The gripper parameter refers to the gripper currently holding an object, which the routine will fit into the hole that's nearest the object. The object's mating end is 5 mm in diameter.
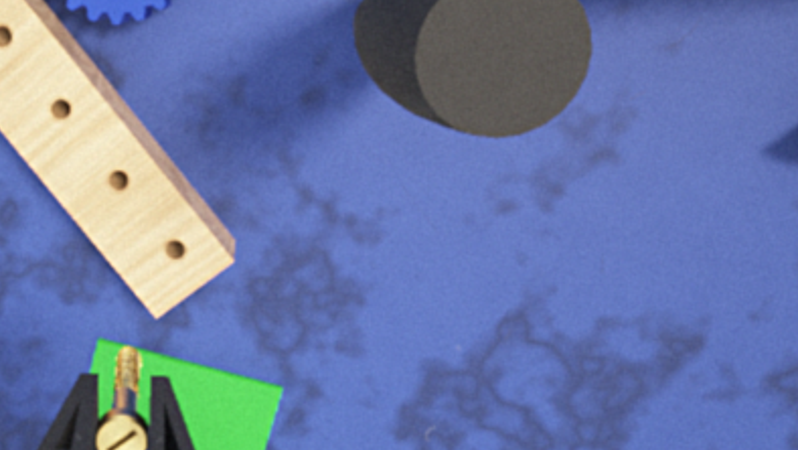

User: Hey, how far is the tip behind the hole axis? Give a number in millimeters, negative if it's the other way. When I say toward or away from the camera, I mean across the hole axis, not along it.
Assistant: 1.5

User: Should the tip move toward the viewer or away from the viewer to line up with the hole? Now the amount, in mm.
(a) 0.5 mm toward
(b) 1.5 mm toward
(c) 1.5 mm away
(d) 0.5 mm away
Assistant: b

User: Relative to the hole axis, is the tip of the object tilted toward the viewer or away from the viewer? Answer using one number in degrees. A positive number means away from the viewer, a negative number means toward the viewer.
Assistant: -1

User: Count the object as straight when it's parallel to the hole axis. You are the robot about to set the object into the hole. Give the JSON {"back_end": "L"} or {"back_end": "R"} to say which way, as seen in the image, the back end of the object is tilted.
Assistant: {"back_end": "R"}

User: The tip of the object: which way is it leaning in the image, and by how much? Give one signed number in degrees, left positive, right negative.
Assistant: 6°

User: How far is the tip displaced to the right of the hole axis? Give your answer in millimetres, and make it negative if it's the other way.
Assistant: -2.6

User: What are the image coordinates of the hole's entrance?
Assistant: [174, 250]

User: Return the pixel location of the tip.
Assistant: [128, 357]

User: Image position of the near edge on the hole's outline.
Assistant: [177, 241]

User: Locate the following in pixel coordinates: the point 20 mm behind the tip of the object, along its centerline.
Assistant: [124, 403]

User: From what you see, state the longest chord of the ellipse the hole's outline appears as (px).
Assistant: 21

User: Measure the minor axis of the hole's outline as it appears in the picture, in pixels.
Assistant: 20

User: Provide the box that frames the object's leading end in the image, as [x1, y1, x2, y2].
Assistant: [117, 346, 140, 367]

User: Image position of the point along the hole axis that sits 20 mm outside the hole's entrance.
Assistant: [168, 271]

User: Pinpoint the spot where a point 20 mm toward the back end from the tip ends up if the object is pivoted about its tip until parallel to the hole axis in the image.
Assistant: [114, 398]
